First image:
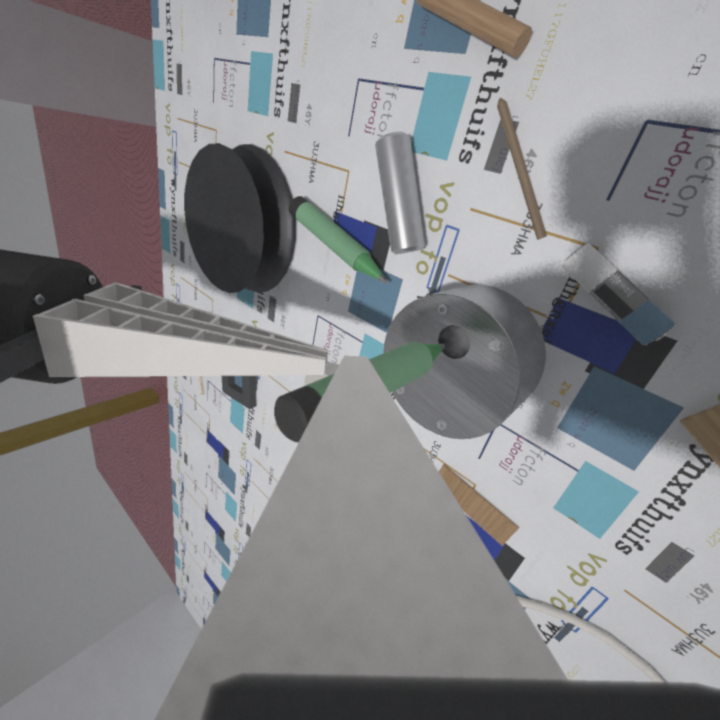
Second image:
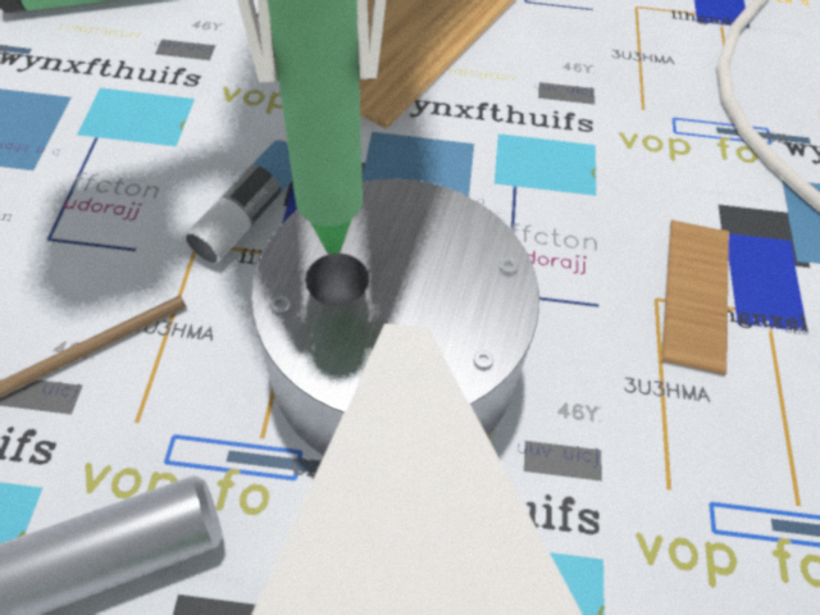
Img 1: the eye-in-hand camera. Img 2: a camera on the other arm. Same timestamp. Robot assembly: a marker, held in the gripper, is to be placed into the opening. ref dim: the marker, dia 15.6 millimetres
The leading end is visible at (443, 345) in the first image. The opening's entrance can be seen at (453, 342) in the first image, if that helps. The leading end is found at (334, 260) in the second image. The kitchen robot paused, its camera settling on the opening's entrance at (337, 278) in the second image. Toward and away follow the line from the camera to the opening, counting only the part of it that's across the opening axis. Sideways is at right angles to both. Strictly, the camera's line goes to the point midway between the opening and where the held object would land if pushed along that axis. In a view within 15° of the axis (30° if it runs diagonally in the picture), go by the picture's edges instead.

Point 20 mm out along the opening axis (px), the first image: (433, 351)
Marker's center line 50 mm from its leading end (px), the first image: (381, 375)
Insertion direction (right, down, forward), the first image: [0.64, -0.26, 0.72]
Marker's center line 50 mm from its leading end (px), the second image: (322, 119)
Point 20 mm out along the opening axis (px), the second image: (333, 234)
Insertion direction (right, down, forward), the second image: [-0.04, 0.52, 0.85]
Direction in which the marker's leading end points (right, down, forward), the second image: [-0.05, 0.52, 0.85]
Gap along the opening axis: 9.5 mm
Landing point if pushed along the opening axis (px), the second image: (336, 280)
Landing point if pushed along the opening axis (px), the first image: (452, 341)

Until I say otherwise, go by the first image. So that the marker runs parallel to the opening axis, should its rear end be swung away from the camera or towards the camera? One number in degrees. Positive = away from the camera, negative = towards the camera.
0
